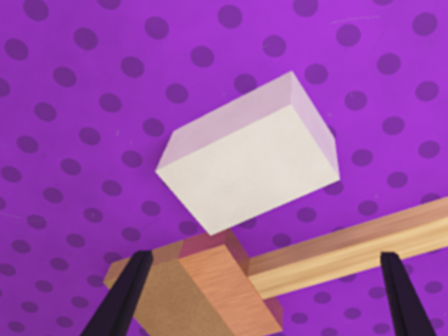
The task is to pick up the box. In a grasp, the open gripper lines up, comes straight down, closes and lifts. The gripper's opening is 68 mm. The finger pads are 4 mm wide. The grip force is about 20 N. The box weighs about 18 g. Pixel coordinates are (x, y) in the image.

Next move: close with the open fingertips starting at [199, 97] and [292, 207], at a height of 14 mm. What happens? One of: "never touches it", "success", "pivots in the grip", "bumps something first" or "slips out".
success
